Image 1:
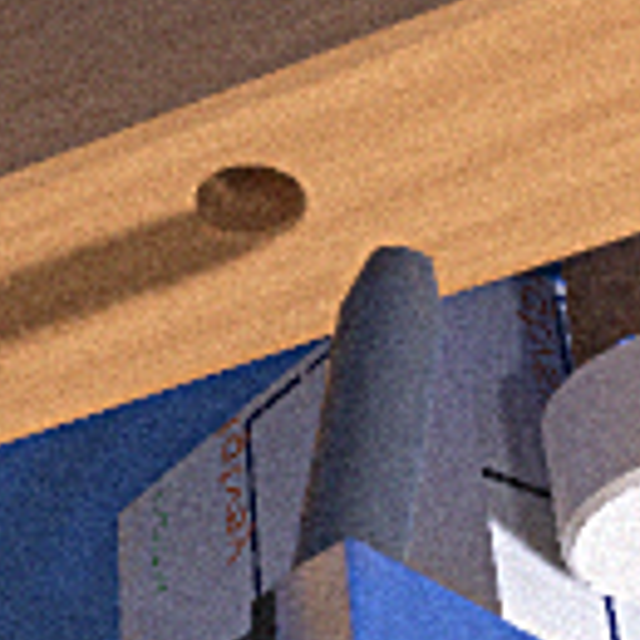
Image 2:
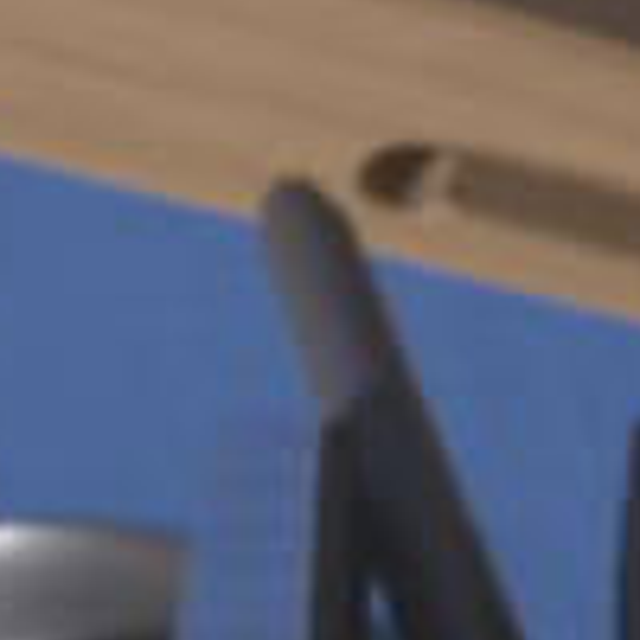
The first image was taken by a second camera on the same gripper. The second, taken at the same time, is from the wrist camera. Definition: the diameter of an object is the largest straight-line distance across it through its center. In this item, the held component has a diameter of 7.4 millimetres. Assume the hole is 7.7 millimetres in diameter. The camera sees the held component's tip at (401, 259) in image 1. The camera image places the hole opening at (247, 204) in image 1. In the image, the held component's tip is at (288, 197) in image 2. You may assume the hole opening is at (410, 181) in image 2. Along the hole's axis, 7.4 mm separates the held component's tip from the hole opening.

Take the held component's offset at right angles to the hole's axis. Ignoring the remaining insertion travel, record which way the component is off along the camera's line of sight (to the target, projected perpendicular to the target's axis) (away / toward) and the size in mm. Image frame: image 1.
Toward, 1 mm

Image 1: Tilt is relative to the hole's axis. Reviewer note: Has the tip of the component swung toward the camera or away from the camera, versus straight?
The tip has swung 13° toward the camera.

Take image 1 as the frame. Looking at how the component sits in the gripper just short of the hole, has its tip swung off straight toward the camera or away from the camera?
Its tip has swung 13° toward the camera.

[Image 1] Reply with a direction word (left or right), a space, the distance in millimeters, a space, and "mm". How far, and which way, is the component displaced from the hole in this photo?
right 10 mm

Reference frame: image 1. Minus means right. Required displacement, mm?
10 mm

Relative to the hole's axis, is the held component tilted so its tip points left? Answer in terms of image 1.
no

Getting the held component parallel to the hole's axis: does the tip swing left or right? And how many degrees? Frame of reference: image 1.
15° left
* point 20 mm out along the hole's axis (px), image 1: (262, 437)
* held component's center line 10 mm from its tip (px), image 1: (378, 393)
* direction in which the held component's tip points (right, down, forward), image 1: [0.18, -0.92, 0.34]
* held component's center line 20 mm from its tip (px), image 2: (368, 404)
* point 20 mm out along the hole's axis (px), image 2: (401, 385)
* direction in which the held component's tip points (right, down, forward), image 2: [-0.33, -0.69, 0.64]
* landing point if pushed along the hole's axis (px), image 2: (296, 126)
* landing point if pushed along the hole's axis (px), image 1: (391, 178)

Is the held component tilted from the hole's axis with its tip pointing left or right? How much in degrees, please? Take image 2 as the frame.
20° left

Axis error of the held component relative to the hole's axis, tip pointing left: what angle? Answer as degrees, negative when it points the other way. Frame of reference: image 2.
20

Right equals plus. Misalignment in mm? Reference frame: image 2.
-9 mm

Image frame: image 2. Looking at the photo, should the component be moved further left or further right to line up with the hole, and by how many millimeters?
Further right, 9 mm
